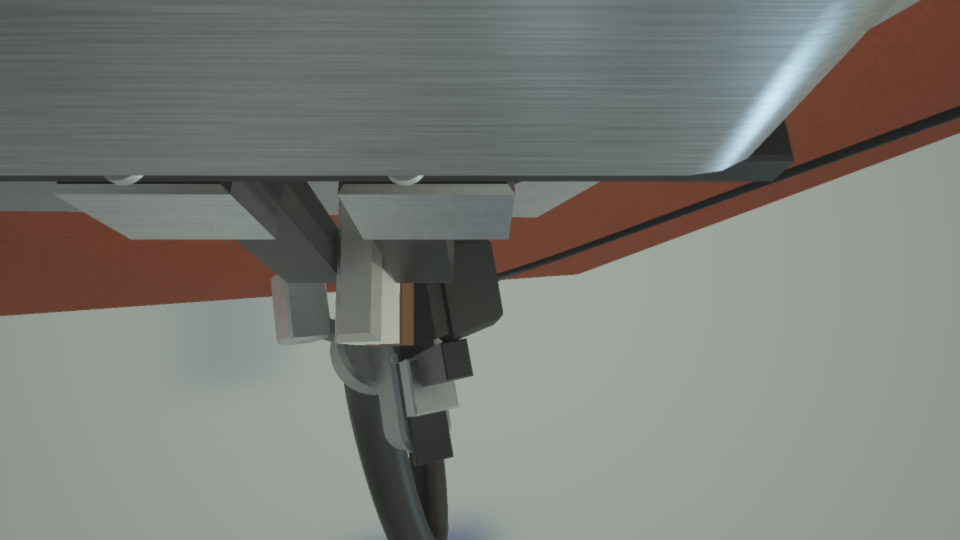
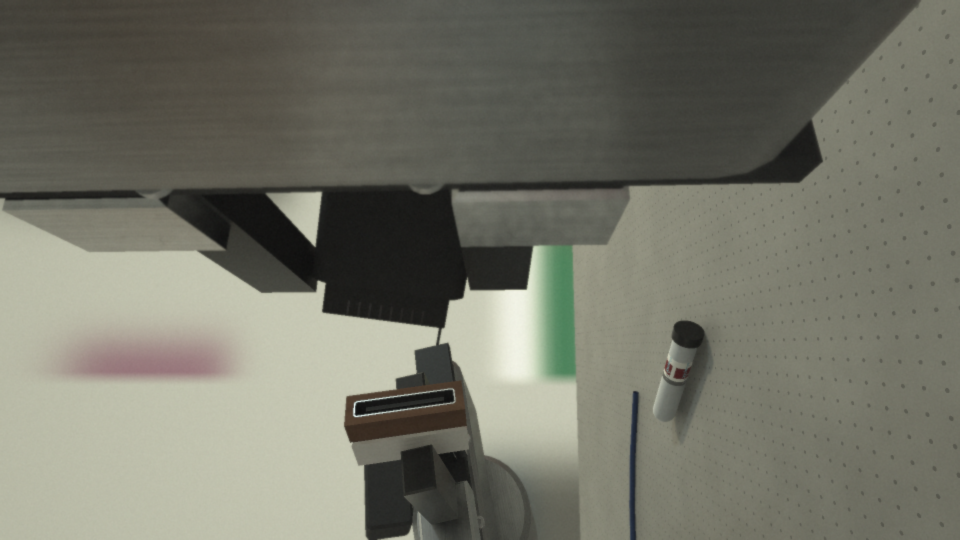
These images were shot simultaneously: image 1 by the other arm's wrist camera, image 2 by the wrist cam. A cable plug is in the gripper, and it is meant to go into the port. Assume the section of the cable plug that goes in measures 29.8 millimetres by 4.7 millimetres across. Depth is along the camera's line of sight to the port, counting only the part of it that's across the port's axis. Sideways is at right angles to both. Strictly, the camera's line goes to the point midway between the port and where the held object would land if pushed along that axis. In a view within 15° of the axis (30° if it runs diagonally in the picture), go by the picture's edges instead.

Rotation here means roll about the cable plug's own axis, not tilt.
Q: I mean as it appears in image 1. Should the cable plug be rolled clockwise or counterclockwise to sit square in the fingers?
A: Counterclockwise
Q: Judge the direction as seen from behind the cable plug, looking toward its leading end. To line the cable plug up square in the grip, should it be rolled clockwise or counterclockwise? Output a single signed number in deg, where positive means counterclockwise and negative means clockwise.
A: -10.0
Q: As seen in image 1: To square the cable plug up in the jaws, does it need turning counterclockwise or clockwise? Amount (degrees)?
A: Counterclockwise, 10.0 degrees
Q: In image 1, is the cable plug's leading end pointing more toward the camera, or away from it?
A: Toward
